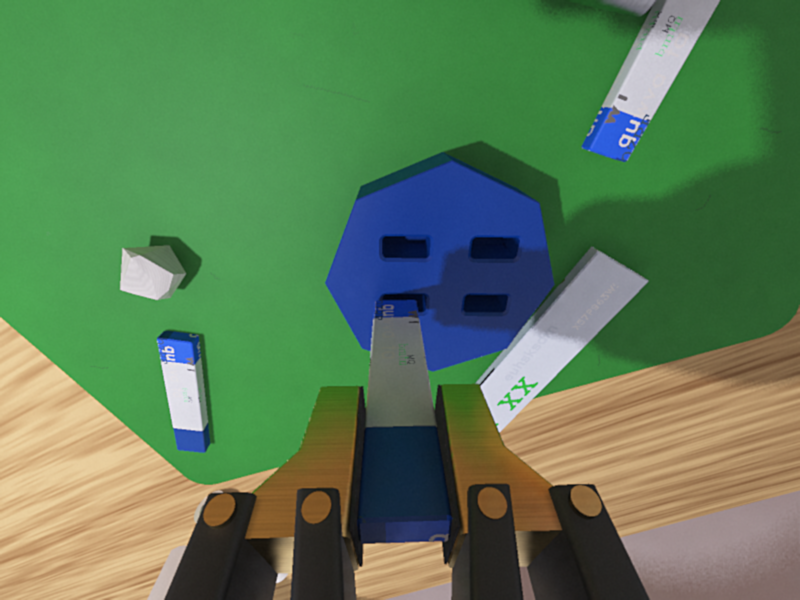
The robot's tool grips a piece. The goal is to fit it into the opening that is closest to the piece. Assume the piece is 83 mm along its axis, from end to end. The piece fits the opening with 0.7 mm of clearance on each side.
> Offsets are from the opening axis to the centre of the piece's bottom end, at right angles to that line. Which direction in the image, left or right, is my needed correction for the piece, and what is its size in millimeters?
Right, 4 mm
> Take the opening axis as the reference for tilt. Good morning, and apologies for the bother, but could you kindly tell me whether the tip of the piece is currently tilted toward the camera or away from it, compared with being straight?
Away
